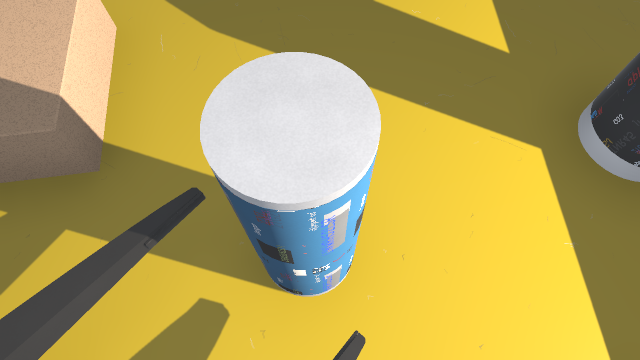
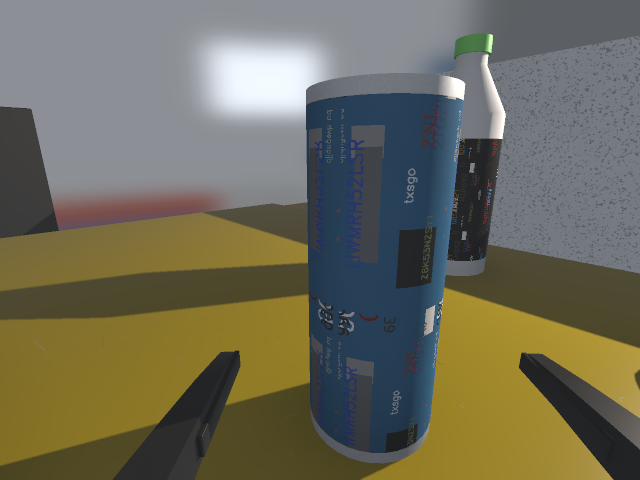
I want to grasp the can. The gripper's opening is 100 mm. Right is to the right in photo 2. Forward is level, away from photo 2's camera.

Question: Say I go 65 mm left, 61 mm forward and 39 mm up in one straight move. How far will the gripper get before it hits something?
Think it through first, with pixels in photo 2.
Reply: Path of the gripper's tip: [378, 358] to [234, 218]
Height above the table: 42 mm to 81 mm
After 34 mm, a finger hits the can at [440, 293].
Answer: About 34 mm
